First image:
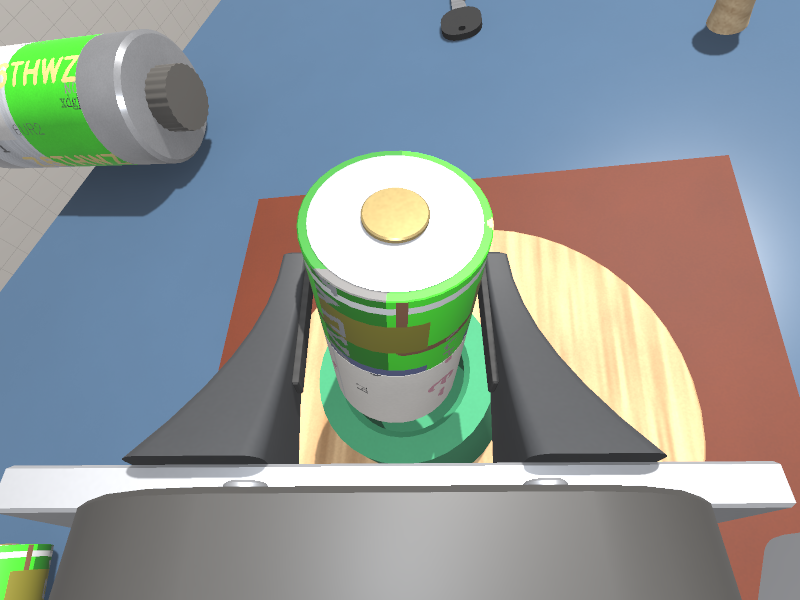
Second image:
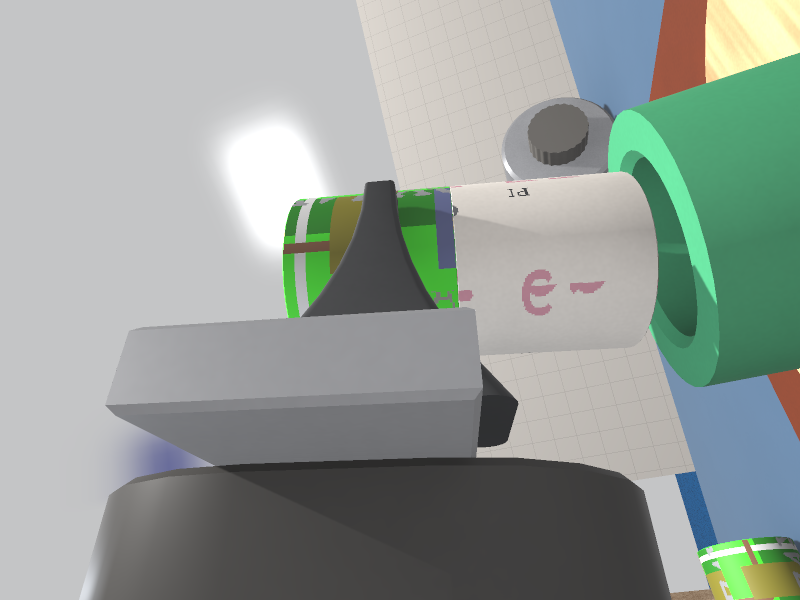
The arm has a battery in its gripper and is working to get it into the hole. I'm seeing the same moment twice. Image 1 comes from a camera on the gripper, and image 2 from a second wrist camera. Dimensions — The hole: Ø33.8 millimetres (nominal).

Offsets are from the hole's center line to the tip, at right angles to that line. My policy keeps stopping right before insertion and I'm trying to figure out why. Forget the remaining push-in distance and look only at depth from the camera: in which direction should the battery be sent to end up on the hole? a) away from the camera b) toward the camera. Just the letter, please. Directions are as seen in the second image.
b
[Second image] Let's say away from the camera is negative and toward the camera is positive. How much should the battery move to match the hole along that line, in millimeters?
+1.1 mm
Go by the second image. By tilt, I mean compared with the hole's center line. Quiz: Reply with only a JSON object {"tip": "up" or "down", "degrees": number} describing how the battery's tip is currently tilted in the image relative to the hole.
{"tip": "down", "degrees": 11}
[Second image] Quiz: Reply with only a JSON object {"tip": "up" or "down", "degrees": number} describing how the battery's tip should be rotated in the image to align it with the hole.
{"tip": "up", "degrees": 11}
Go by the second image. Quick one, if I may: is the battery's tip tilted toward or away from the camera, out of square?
Away
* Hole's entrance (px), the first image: (404, 370)
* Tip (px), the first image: (395, 364)
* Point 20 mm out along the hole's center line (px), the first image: (386, 346)
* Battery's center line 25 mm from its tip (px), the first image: (395, 320)
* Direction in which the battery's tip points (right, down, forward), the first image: [-0.01, 0.52, 0.86]
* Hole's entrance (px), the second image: (652, 250)
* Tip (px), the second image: (621, 260)
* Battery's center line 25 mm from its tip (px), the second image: (488, 269)
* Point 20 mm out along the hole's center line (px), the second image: (543, 278)
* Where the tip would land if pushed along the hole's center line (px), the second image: (651, 252)
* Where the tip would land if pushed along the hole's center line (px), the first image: (400, 370)
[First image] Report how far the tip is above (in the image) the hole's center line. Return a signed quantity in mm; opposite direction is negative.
0.1
